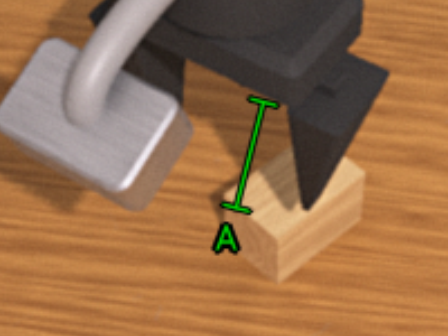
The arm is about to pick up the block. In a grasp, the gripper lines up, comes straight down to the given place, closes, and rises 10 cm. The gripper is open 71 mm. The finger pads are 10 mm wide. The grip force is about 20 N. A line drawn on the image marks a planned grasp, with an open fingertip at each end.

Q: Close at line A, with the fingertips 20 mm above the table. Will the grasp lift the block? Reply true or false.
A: false
